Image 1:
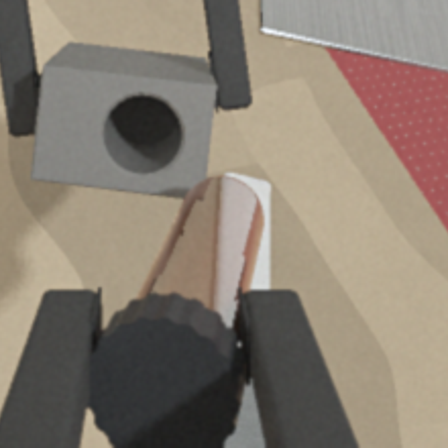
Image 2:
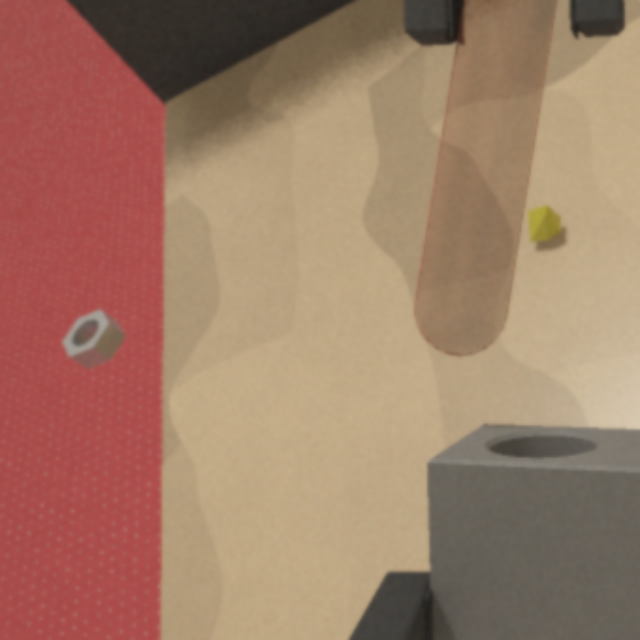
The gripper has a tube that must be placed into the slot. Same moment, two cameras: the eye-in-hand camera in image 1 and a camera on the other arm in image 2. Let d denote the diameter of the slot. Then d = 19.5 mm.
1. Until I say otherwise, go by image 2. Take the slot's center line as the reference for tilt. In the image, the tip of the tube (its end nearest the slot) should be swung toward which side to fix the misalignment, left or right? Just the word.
right
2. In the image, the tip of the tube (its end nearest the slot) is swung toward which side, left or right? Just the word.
left
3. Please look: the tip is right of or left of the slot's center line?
Left
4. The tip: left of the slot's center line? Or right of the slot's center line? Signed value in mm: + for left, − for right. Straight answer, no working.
+16.4
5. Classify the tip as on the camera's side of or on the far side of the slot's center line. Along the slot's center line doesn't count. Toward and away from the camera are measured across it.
Far side
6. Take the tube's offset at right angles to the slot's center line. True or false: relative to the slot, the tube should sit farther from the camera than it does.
False
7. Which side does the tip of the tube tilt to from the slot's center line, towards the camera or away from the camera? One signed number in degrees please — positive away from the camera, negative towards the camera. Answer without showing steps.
-2.2
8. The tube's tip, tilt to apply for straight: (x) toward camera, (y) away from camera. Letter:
y
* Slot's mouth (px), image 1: (142, 135)
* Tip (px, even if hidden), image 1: (226, 205)
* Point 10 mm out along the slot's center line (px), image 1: (141, 142)
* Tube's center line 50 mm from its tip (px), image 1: (196, 292)
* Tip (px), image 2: (453, 354)
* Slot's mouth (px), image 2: (543, 443)
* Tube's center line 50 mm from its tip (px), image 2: (493, 106)
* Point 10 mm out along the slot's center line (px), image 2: (541, 388)
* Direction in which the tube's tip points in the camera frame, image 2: [-0.16, 0.99, -0.03]
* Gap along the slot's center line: 14.2 mm
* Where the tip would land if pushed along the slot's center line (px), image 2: (455, 426)
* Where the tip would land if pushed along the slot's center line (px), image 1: (223, 190)
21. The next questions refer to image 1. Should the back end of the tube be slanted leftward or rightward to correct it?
It should be slanted rightward.
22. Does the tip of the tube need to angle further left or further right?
Further left
